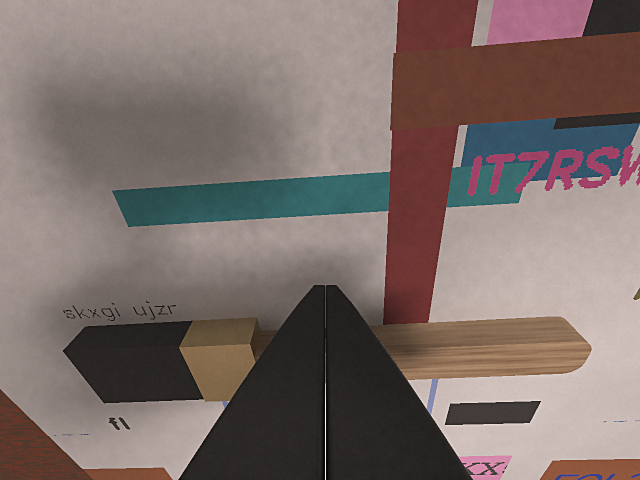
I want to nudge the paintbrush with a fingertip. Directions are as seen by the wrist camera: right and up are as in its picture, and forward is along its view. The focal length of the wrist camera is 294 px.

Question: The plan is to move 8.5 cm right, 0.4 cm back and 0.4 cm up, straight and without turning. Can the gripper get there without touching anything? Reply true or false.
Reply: true

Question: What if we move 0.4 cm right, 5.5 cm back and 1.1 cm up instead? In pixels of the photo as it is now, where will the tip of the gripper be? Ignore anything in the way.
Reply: (359, 289)

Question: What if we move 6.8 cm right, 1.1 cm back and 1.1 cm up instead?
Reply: (555, 263)

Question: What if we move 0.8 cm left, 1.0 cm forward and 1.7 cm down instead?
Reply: (302, 334)

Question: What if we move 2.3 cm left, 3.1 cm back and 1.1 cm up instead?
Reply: (228, 271)
